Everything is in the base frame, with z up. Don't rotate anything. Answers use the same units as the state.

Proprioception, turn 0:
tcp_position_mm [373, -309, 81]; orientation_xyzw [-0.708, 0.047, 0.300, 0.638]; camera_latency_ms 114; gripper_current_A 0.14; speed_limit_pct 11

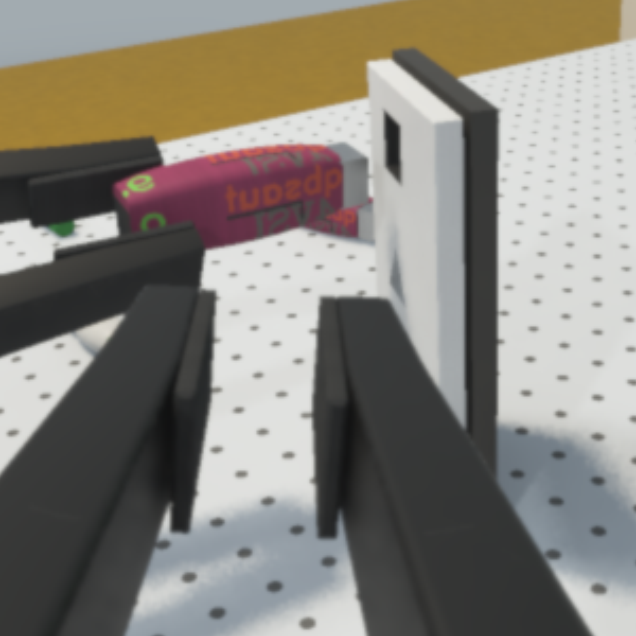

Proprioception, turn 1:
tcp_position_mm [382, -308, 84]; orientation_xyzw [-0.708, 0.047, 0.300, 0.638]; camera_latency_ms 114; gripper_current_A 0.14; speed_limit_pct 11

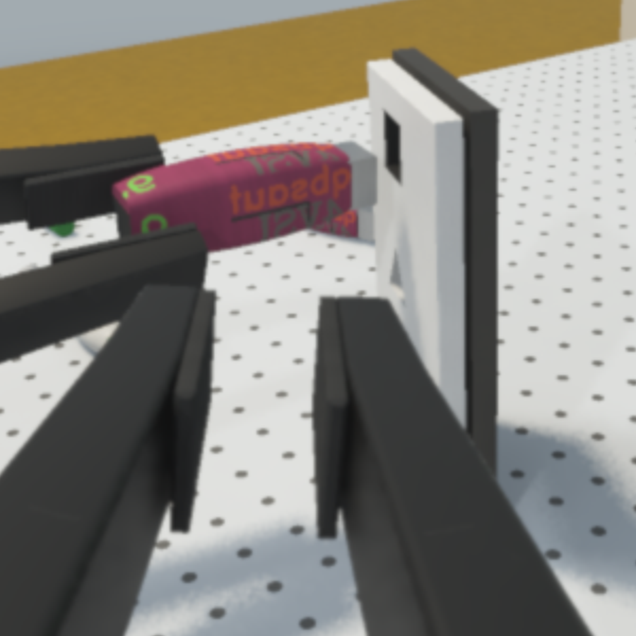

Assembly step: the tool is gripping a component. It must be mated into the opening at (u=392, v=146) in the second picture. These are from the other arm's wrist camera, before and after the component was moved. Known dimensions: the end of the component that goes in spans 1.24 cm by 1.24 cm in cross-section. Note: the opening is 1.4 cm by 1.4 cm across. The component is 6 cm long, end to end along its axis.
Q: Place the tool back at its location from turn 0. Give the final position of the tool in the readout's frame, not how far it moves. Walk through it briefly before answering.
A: Now at [382, -308, 84]
Move by [-9, -1, -3]
x: 382 - 9 = 373
y: -308 - 1 = -309
z: 84 - 3 = 81
Answer: [373, -309, 81]
